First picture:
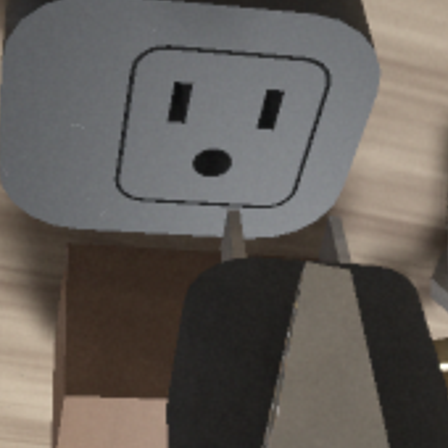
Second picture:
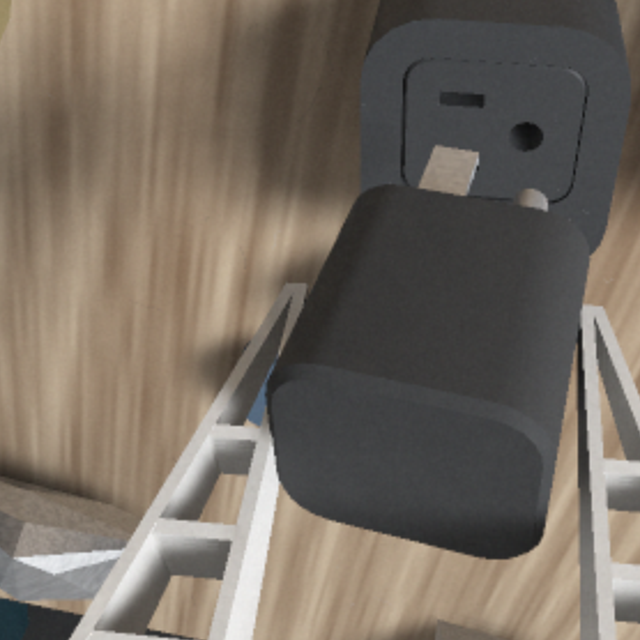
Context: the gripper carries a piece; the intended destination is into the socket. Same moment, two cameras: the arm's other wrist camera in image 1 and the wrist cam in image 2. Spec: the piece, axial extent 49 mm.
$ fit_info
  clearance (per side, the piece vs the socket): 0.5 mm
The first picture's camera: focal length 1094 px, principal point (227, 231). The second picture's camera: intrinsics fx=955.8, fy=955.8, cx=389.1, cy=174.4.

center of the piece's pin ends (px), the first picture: (272, 261)
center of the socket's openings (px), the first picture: (219, 133)
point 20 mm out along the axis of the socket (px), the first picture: (231, 240)
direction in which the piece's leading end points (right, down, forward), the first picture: [-0.07, -0.63, 0.78]
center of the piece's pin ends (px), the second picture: (490, 192)
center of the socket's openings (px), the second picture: (490, 134)
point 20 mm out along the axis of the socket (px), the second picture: (487, 207)
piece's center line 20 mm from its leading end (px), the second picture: (461, 287)
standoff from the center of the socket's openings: 23.2 mm
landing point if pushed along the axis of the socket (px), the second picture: (493, 108)
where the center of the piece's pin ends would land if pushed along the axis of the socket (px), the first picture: (254, 137)
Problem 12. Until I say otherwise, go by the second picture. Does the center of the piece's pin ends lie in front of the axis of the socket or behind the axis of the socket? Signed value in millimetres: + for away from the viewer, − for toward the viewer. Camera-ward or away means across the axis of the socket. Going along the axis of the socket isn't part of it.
-5.2
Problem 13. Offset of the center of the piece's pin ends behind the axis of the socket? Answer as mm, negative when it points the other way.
-5.2
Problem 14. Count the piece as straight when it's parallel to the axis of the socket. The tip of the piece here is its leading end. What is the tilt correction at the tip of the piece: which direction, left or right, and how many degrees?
Left, 9.5°
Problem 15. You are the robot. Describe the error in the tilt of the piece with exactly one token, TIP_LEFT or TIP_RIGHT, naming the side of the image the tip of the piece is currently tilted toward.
TIP_RIGHT
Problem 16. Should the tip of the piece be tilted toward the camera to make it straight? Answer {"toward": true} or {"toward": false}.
{"toward": false}
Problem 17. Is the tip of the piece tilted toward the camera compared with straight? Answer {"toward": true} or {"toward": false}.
{"toward": true}
